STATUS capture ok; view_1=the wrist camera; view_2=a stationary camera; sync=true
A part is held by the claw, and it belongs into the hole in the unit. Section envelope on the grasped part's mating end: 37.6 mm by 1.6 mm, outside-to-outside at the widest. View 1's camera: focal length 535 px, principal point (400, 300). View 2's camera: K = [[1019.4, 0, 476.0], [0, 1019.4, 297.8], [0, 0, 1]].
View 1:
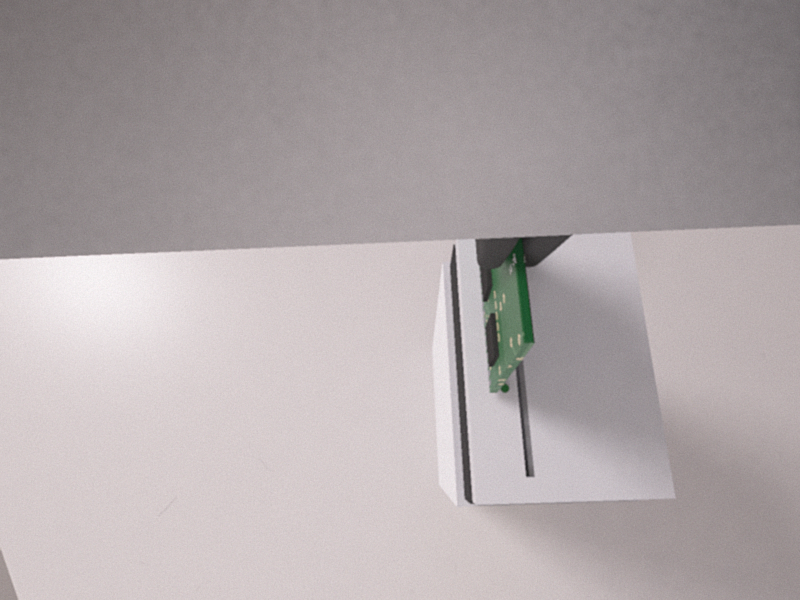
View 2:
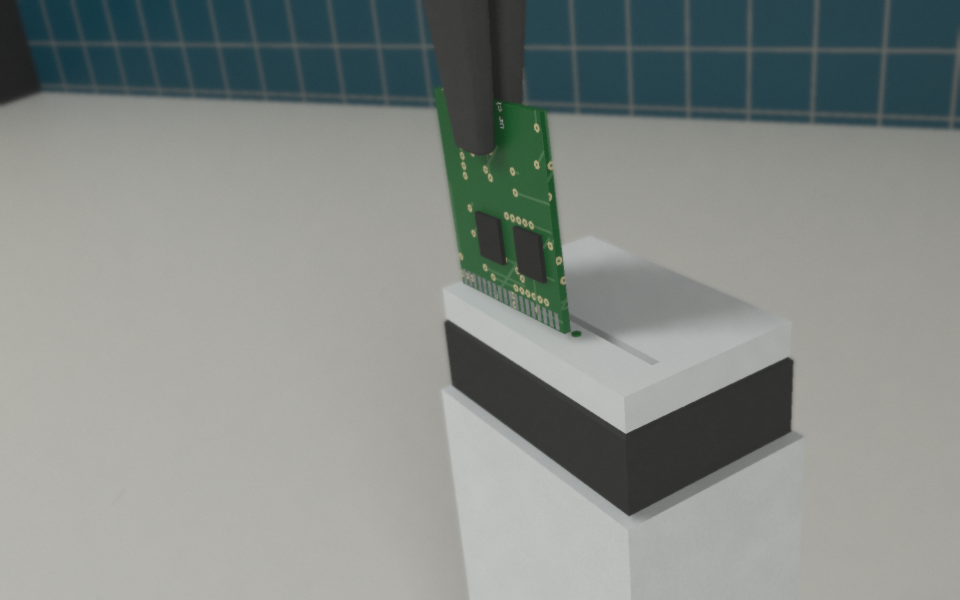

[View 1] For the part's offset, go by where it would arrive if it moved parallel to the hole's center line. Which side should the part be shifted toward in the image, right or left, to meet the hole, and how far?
Right, 7 mm

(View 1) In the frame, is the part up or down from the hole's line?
It's up from the line in the frame.

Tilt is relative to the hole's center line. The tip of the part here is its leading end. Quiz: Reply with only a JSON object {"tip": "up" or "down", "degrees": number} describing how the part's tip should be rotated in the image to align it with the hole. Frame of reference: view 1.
{"tip": "up", "degrees": 2}

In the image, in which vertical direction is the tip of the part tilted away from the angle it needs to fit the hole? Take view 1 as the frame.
Down
